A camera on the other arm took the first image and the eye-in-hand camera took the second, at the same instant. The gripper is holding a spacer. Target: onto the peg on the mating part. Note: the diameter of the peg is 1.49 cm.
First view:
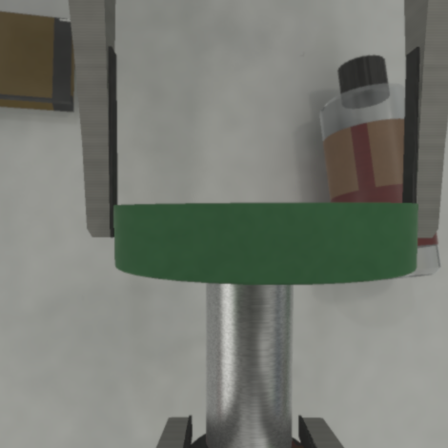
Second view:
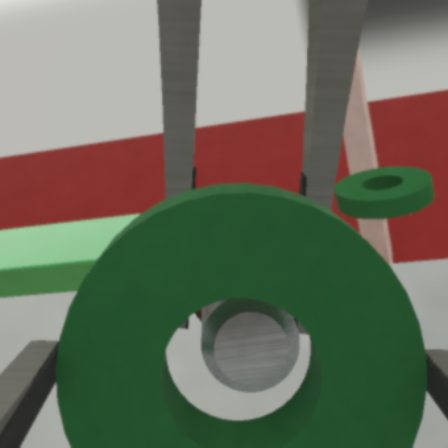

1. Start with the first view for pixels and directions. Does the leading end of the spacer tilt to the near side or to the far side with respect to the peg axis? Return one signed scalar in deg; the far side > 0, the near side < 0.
0
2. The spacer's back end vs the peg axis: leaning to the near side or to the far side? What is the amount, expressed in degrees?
0 deg
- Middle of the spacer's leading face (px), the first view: [260, 263]
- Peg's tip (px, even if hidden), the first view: [249, 265]
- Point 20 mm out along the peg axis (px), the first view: [250, 146]
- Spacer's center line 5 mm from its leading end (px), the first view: [260, 234]
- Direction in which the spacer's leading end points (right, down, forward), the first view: [0.00, 1.00, 0.06]
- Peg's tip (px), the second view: [251, 348]
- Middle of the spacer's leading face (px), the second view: [238, 349]
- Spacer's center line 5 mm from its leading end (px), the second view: [239, 362]
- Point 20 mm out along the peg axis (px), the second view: [260, 413]
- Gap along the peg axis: 0.2 mm
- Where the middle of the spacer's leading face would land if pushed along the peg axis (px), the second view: [238, 348]
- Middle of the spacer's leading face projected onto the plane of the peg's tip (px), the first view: [260, 265]
